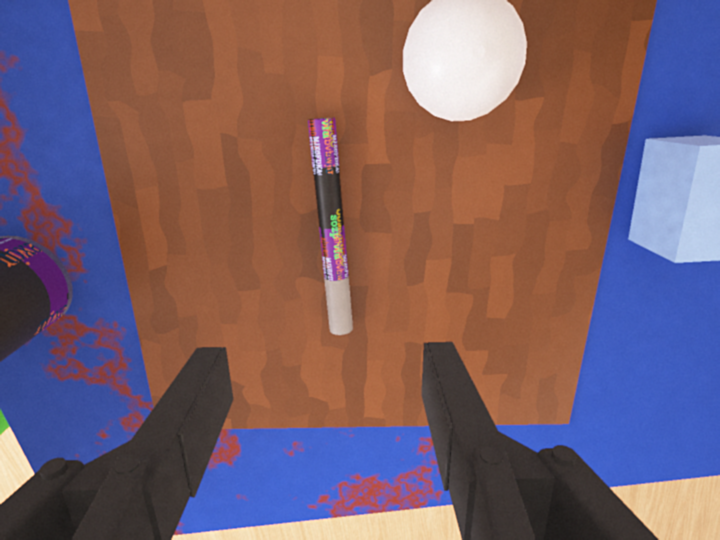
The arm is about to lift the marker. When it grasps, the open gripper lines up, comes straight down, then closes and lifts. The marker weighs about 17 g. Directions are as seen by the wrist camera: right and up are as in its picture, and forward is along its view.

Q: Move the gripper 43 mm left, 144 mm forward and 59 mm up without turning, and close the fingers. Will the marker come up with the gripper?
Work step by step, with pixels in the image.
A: Open fingertips: (229, 229) and (325, 227)
Their height above the table: 4 mm
Way in: a finger hits the marker at (332, 247).
Answer: No.

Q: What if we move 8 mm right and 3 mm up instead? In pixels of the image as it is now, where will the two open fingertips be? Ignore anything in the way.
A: (256, 364) and (448, 360)

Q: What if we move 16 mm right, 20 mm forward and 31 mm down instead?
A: (288, 444) and (456, 440)

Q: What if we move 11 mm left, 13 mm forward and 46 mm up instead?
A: (208, 233) and (385, 230)

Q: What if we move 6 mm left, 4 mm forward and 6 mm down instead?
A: (215, 388) and (401, 384)
